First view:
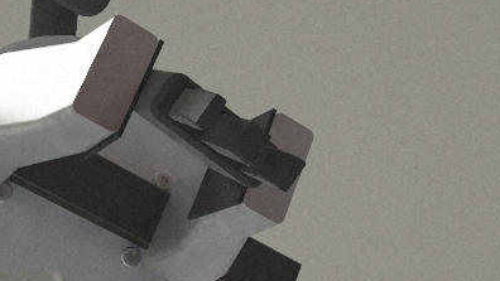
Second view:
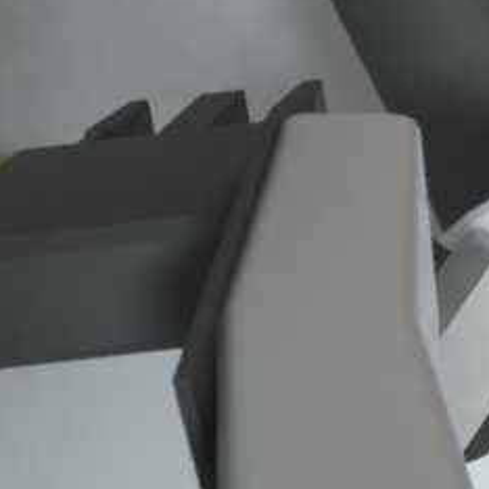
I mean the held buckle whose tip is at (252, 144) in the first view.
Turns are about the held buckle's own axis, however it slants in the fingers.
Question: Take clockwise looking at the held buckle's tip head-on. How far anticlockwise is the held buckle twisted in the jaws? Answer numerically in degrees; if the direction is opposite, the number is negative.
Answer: -7
